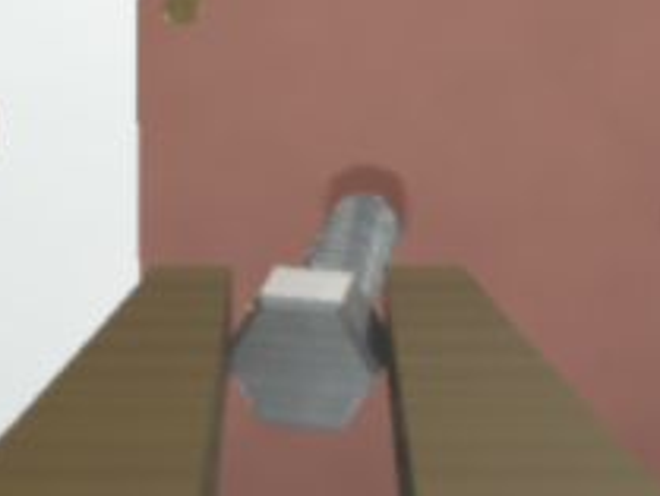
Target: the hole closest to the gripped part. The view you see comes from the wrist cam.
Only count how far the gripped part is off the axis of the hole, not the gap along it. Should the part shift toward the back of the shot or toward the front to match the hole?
Toward the back

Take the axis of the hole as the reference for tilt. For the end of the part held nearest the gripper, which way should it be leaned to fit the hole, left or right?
right

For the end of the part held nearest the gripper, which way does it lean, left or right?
left

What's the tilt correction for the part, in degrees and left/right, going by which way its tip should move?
10° left
